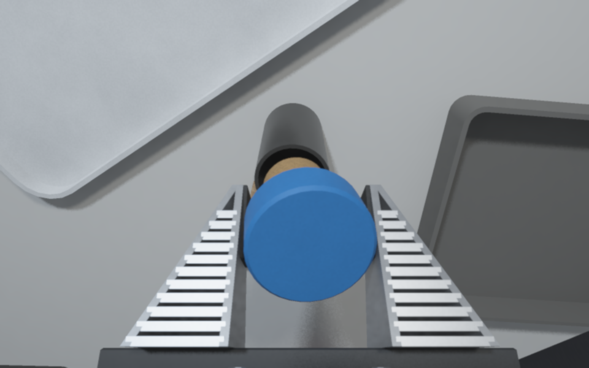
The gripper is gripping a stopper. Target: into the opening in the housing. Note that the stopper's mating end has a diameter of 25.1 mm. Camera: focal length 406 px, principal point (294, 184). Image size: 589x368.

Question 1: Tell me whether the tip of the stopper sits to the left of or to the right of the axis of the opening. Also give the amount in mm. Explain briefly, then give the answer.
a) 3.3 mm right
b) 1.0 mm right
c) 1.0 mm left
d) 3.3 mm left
Tip at (295, 187), opening at (292, 180)
Gap along the axis ≈ 10.1 mm
Pushed straight in, it lands at (295, 175)
Its miss has a component of 2.7 px to the right
Scale that way ≈ 2.67 px/mm
Offset = 2.7 / 2.67 = 1.0 mm
=> b
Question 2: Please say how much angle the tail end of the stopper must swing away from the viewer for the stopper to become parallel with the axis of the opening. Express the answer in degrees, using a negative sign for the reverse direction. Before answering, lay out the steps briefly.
Tip at (295, 187)
30 mm back along its center line: (306, 229)
If it were straight, that would be at (295, 236)
The difference has a component of 6.9 px toward the viewer
At about 2.94 px/mm, that's 6.9 / 2.94 = 2.3 mm
Its tail end leans asin(2.3 / 30) = 4° that way, so its tip points away from the viewer
=> 4
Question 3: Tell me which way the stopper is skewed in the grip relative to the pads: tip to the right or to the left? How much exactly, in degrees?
6 deg left
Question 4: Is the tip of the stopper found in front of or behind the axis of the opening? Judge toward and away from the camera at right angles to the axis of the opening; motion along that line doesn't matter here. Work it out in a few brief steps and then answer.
Tip at (295, 187), opening at (292, 180)
Gap along the axis ≈ 10.1 mm
Pushed straight in, it lands at (295, 175)
Its miss has a component of 4.6 px toward the viewer
Scale that way ≈ 2.4 px/mm
Offset = 4.6 / 2.4 = 1.9 mm
=> In front
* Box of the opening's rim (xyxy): [258, 148, 326, 209]
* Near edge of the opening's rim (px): (292, 148)
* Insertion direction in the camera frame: [0.00, -0.45, 0.89]
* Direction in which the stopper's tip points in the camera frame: [-0.11, -0.38, 0.92]
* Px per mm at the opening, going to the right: 2.7
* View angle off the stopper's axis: 24 deg
